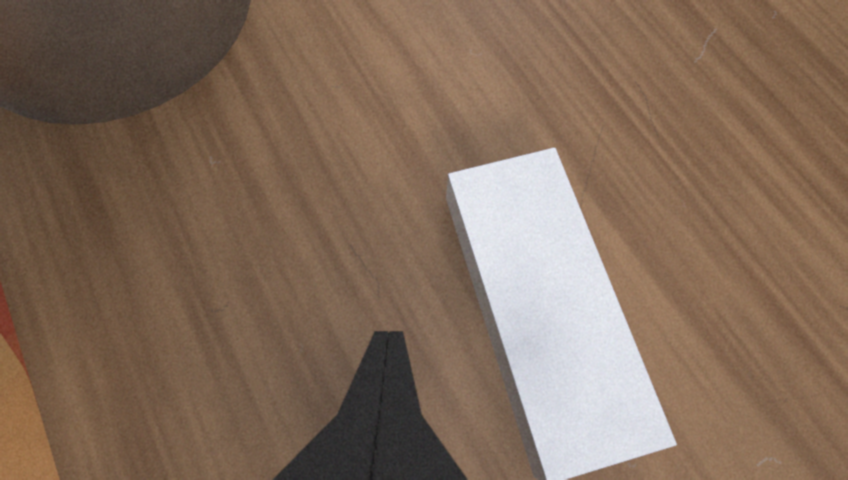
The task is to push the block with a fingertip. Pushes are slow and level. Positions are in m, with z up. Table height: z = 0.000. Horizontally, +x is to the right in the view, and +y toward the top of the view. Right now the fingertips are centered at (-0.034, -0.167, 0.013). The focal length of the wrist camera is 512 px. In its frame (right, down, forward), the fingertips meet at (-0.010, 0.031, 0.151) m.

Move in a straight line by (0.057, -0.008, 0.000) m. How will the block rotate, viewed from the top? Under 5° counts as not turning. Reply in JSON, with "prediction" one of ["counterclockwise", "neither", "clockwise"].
{"prediction": "counterclockwise"}

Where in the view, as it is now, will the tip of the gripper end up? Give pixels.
(585, 374)

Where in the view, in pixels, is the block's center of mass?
(544, 304)
